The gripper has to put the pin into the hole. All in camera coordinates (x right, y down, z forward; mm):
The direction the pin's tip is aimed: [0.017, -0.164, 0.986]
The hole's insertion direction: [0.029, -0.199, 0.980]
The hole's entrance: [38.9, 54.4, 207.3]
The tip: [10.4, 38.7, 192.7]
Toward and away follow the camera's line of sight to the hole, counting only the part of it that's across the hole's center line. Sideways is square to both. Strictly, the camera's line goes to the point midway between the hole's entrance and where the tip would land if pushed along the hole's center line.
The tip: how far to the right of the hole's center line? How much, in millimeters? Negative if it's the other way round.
-23.5
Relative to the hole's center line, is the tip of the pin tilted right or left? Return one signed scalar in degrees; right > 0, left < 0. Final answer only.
-1
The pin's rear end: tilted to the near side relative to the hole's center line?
Yes
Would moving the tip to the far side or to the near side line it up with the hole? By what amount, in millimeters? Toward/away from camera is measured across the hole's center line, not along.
24.1 mm to the far side
